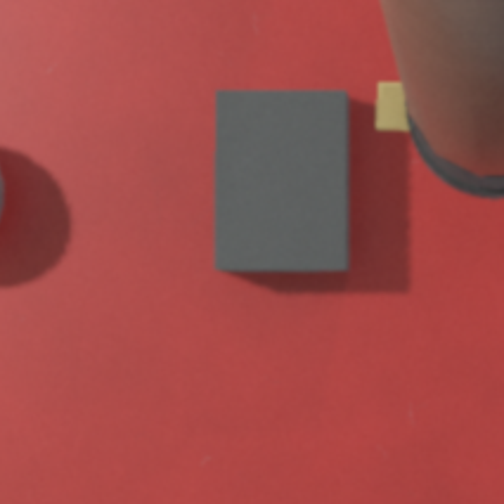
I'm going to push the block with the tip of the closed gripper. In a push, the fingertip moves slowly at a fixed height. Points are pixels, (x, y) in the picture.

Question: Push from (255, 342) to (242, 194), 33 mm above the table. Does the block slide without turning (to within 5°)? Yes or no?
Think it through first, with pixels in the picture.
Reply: In the picture, it goes mostly up.
The center of mass is at (283, 181).
The push's line passes left of the center of mass.
Pushing up, left of the center of mass, turns it clockwise.
Answer: No
